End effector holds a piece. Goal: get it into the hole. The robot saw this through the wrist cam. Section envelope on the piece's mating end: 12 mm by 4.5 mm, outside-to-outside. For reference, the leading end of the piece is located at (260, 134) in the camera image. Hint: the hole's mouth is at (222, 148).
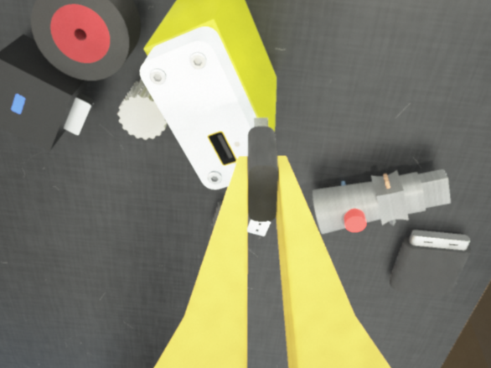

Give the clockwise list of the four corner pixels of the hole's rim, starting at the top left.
(207, 136), (221, 131), (237, 161), (223, 165)

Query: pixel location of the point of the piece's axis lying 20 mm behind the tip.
(261, 168)

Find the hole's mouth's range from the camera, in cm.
16.0 cm

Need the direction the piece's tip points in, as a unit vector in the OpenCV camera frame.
[0.00, -0.54, 0.84]

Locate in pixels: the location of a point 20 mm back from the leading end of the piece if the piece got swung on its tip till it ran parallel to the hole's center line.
(257, 171)

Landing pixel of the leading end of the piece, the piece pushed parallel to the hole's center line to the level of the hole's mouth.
(261, 122)

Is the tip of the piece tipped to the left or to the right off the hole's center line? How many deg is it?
3 deg left

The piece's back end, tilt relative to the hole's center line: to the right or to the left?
right

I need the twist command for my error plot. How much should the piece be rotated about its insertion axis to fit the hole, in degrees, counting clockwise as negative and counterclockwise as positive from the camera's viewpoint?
23°

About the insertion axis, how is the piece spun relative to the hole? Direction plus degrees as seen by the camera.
CW 23°

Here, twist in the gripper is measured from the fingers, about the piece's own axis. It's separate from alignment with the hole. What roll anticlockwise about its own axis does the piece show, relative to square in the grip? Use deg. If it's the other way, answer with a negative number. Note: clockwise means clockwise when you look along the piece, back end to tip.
0

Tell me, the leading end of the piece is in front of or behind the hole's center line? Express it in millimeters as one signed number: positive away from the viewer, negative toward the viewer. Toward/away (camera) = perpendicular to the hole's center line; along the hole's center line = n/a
-12

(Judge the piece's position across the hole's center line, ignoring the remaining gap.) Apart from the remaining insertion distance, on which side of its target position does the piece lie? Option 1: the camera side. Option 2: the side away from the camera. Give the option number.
1

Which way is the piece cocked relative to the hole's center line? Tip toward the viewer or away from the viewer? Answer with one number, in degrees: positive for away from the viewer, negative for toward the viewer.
+4
